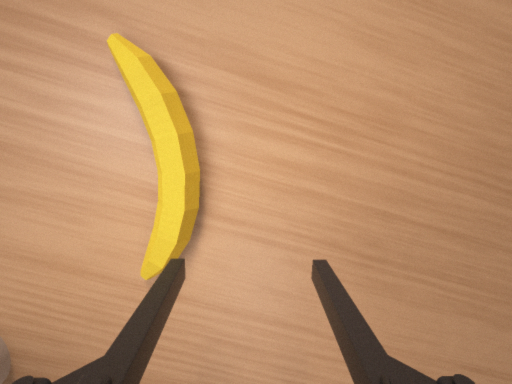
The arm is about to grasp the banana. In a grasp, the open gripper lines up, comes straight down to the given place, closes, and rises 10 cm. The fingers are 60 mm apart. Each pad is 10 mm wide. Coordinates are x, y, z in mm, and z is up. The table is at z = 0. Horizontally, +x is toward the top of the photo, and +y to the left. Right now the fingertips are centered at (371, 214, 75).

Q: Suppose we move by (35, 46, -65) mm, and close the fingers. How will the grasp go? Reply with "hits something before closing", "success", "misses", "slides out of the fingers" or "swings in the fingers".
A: success

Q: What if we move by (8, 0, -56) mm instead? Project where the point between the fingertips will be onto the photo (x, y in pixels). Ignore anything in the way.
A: (249, 214)

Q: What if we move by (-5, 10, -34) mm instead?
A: (232, 246)

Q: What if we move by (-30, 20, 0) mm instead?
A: (210, 323)

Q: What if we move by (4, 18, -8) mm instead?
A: (213, 253)
